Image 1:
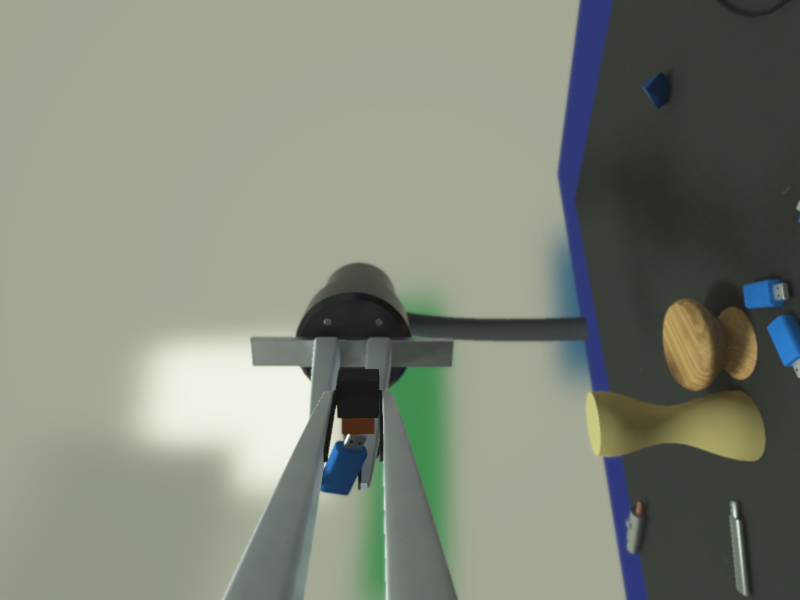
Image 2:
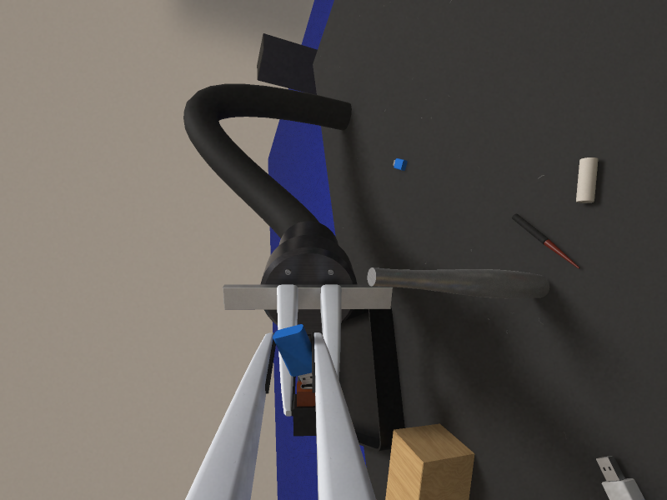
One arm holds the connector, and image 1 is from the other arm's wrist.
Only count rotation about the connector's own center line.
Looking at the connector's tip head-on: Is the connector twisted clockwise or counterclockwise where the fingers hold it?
counterclockwise
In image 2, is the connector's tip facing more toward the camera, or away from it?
away
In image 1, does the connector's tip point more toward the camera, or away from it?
toward
